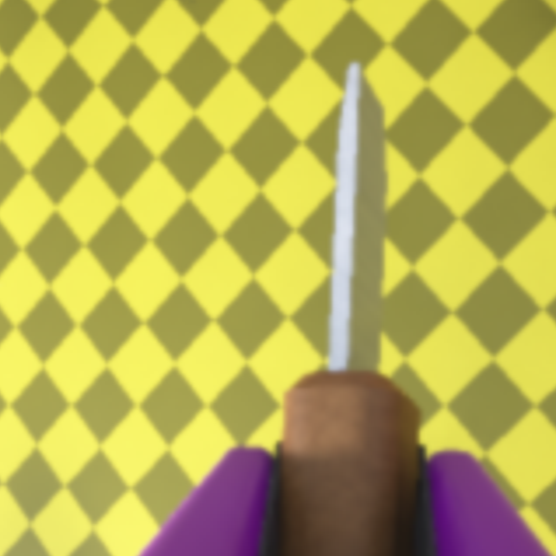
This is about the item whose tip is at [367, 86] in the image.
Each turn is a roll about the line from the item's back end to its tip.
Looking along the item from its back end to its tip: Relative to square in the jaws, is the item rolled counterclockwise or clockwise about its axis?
counterclockwise

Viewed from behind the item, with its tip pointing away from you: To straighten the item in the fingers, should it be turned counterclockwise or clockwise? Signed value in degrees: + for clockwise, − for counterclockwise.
13

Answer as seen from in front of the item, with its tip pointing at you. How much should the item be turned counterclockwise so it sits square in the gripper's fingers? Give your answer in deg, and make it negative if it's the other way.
13

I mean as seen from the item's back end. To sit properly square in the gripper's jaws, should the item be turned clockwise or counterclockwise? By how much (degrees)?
13° clockwise
